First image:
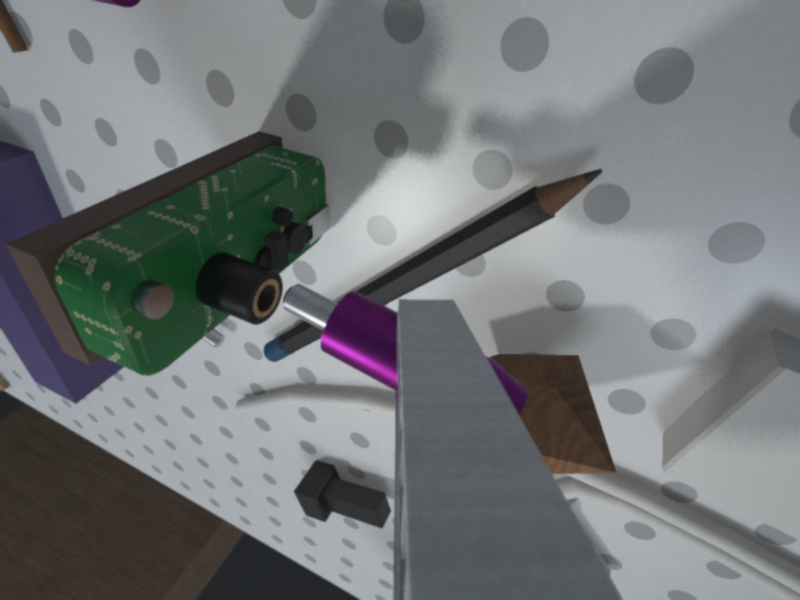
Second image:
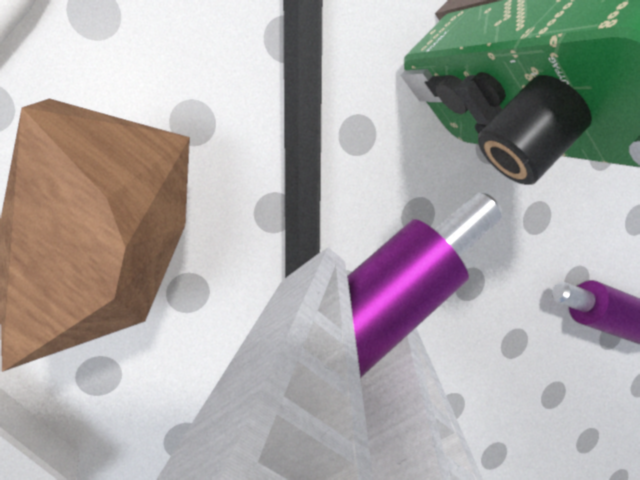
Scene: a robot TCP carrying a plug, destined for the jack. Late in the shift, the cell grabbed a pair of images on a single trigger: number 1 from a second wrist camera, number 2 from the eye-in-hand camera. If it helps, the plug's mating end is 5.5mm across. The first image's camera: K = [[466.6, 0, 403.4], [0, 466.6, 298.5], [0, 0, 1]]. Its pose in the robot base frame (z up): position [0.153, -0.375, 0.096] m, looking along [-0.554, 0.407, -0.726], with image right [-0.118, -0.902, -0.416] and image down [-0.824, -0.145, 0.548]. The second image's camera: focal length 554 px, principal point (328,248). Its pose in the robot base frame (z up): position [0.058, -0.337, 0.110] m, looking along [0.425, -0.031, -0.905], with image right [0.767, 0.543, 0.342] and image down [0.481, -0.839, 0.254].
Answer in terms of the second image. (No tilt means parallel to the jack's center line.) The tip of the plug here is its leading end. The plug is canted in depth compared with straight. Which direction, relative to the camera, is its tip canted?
Away from the camera

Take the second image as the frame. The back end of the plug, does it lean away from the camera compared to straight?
No

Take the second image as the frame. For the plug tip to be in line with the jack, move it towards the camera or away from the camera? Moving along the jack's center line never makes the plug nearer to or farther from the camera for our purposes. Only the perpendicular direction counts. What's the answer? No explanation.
towards

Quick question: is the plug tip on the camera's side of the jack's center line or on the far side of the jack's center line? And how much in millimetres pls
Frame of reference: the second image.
far side, 2 mm

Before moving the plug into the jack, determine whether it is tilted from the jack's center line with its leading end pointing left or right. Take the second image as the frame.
right

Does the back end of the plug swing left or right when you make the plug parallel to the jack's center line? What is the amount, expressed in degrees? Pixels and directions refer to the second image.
right, 5°

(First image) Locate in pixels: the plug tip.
(289,295)

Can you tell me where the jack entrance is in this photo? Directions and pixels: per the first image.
(266,298)

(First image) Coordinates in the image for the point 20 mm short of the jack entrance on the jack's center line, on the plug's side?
(358,333)

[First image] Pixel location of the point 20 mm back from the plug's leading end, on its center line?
(383,344)

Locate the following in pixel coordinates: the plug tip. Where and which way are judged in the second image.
(491,203)

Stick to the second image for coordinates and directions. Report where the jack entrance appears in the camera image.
(505,160)

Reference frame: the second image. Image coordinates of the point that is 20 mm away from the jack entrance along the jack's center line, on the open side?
(413,256)

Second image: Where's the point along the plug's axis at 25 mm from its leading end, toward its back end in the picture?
(368,313)

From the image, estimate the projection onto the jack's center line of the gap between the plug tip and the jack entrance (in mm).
6 mm

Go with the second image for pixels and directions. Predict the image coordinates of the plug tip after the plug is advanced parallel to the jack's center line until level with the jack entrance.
(517,176)

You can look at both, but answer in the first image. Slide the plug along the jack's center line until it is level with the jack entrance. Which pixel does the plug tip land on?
(263,285)

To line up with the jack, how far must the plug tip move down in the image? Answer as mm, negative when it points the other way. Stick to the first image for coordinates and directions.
2

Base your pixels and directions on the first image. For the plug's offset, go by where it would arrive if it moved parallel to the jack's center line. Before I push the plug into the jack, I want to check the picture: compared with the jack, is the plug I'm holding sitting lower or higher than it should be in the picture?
higher
